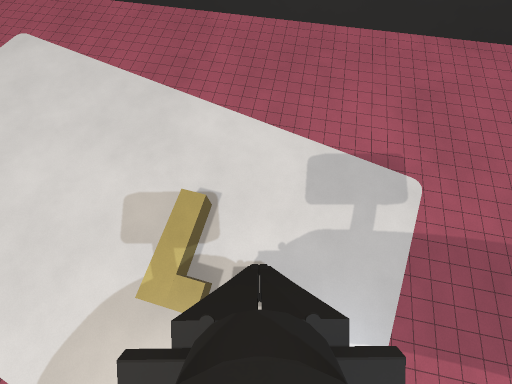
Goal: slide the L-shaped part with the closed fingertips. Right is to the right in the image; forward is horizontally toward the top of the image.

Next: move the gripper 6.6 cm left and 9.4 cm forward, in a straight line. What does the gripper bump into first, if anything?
The L-shaped part

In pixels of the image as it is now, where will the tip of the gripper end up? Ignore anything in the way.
[180, 157]

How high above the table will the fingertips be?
0.7 cm

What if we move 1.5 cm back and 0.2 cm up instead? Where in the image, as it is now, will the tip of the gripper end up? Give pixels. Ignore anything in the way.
[259, 302]

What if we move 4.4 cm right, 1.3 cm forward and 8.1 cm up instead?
[377, 233]

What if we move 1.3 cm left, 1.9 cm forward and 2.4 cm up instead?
[238, 243]

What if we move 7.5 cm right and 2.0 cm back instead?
[375, 309]
